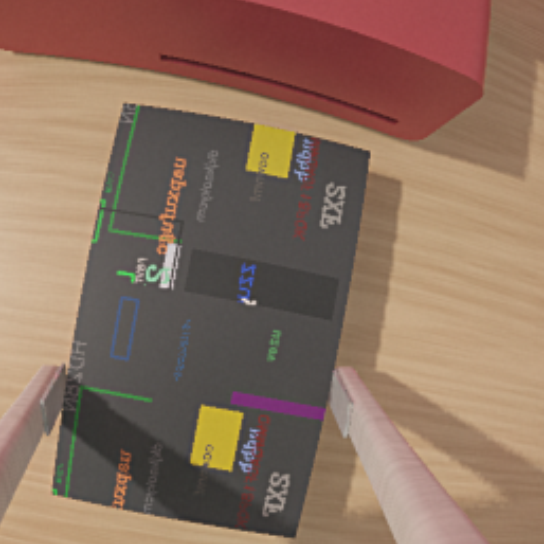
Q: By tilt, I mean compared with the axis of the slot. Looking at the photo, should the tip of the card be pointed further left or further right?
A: It should be pointed further right.
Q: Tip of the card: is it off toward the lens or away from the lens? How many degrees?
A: Away from the lens, 2.1°
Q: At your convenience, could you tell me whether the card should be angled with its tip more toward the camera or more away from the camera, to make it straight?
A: Toward
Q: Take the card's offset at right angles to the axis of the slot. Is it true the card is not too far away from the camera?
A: Yes
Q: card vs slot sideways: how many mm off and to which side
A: 4.7 mm, left
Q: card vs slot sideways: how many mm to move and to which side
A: 4.7 mm, right
